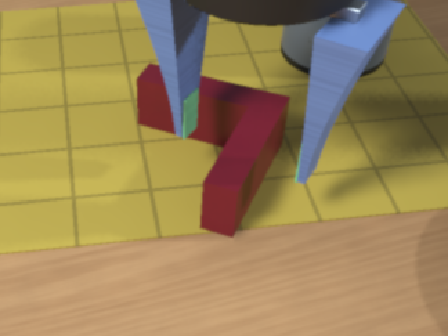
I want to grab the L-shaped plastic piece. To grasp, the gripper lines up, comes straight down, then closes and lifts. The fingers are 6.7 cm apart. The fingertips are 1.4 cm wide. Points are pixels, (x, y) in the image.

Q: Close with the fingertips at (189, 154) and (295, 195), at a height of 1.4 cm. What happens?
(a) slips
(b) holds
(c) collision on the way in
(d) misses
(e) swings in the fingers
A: b
